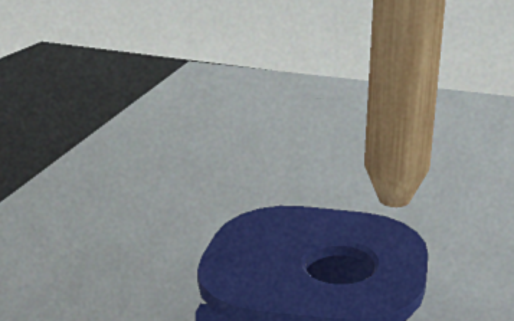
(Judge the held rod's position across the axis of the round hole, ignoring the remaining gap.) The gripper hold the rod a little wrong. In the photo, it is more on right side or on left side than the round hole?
Right side
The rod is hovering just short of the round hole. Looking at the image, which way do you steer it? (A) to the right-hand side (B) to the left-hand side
B
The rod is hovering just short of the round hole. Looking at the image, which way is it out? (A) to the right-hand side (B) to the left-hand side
A
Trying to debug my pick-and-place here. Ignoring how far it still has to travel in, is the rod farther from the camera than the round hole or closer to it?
Closer
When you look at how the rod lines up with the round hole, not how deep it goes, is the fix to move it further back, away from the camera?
Yes
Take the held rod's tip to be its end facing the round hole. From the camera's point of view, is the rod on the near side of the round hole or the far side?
The near side.
